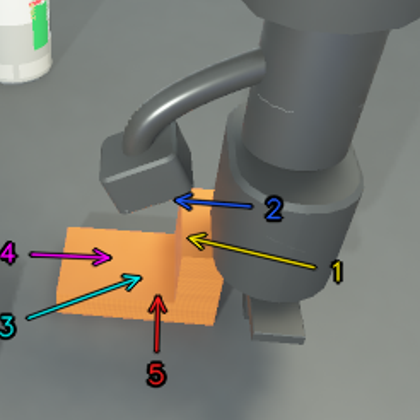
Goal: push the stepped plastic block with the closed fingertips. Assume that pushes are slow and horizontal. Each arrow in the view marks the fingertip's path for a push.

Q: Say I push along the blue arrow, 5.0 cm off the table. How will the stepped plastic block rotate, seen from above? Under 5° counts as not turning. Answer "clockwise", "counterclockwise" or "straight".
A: counterclockwise
